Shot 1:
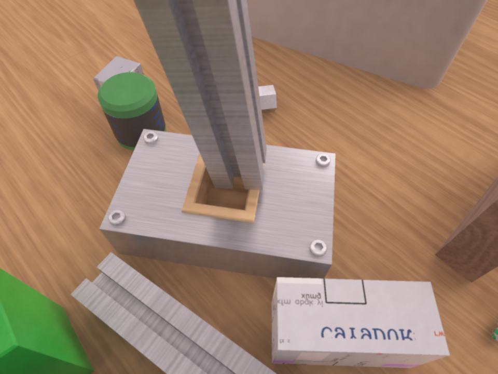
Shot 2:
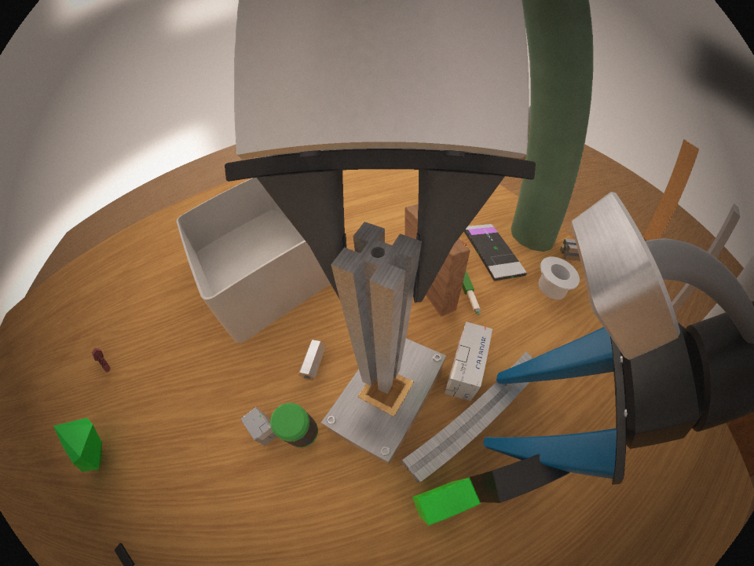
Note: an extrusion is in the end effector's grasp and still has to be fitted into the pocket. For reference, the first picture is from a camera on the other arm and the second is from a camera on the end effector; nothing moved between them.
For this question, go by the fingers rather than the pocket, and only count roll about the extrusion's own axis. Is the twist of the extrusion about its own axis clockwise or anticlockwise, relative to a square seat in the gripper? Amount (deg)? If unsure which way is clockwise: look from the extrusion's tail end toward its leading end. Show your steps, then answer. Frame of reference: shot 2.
Across its leading end, its midline runs from (369, 370) to (393, 382)
Square in the fingers, that would run from (367, 376) to (395, 375)
So it's rolled about 28° clockwise
Answer: Clockwise, 28 degrees

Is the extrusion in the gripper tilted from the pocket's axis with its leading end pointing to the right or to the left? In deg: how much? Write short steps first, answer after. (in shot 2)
Leading end at (381, 376)
50 mm back along its center line: (380, 352)
If it were straight, that would be at (377, 340)
The difference has a component of 2.2 px to the right
At about 1.79 px/mm, that's 2.2 / 1.79 = 1.2 mm
Its tail end leans asin(1.2 / 50) = 1° that way, so its leading end points to the left
Answer: Left, 1 degree

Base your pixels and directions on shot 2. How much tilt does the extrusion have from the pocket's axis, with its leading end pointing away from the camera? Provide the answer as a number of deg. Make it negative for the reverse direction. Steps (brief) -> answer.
If it were straight, the extrusion would be seen about 24° from end-on
It's seen about 15° from end-on
Its tail end leans 24 - 15 = 9° nearer to the camera, so its leading end points further from the camera
Answer: 9

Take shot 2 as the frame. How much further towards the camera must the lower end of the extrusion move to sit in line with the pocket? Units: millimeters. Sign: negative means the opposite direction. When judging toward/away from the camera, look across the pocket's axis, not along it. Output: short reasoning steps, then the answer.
Shot 2: leading end at (381, 376), pocket at (386, 389)
Shot 1: leading end at (241, 168), pocket at (224, 185)
Let g be the gap along the axis, d the offset away from shot 2's camera, and s the offset to the right in shot 2
s ≈ -2.4 mm
In shot 2 it looks 9.7 mm out along the axis: 0.37 g + 0.93 d + 0.02 s = 9.7
In shot 1 it looks 6.5 mm out along the axis: 0.56 g + 0.27 d - 0.78 s = 6.5
Solving: g = 4.0 mm, d = 8.9 mm
Answer: 8.9

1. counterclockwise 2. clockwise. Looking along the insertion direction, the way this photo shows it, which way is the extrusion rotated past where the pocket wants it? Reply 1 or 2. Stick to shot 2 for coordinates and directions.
1
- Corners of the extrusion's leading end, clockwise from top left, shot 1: (221, 148), (266, 148), (262, 189), (214, 188)
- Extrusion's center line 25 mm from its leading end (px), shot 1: (231, 132)
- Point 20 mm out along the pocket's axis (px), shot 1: (222, 155)
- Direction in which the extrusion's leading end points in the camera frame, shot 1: [0.12, 0.47, 0.87]
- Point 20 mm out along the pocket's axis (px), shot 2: (385, 378)
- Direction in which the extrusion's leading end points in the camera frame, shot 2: [0.02, 0.57, 0.82]
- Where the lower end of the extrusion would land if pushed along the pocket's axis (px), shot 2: (381, 378)
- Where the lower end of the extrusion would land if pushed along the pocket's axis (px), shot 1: (241, 173)
